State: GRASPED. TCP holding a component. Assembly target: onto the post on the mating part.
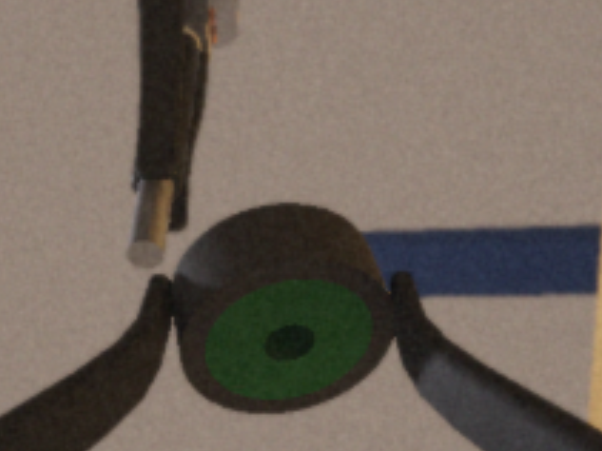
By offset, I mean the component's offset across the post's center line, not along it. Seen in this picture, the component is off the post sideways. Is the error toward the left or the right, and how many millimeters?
Toward the right, 26.0 mm
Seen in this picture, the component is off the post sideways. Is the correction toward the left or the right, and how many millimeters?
Toward the left, 26.0 mm
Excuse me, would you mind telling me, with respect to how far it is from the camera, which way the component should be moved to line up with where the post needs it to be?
Farther from the camera
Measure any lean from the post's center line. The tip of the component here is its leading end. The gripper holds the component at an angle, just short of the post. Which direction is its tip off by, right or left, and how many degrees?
Left, 11 degrees
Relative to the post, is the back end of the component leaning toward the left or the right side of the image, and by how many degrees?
Toward the right side, 11 degrees
